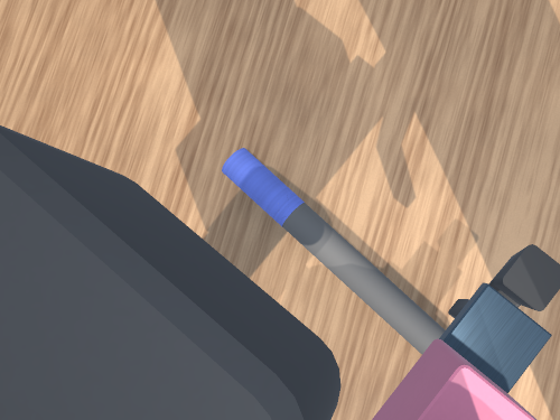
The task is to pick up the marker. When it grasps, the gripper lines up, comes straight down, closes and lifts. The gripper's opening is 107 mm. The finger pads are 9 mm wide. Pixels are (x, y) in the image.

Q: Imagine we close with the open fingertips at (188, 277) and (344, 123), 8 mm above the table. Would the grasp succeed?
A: Yes
